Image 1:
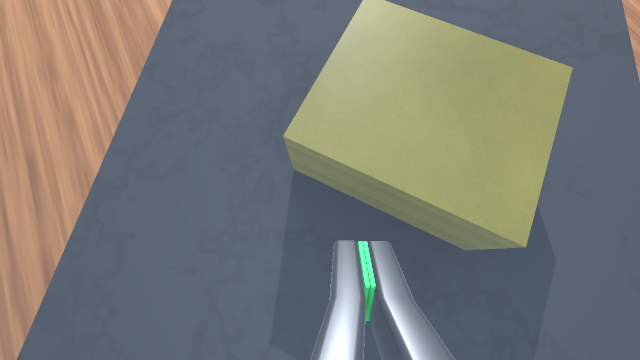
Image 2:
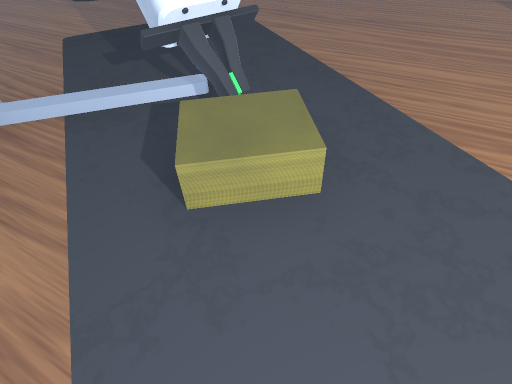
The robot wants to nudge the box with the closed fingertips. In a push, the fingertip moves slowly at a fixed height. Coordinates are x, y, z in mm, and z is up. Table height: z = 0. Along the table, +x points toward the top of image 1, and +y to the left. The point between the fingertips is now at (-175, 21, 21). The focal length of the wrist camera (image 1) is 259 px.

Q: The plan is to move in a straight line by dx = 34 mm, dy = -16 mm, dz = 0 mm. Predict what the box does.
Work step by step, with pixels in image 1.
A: The push goes from (360, 258) to (395, 171).
In image 1, it goes mostly up.
The center of mass is at (416, 124). Projected to the push's height, it's at (419, 120).
The push's line passes through the center of mass.
Pushing up, through the center of mass, slides it with almost no turn.
Answer: It slides along with almost no turn.
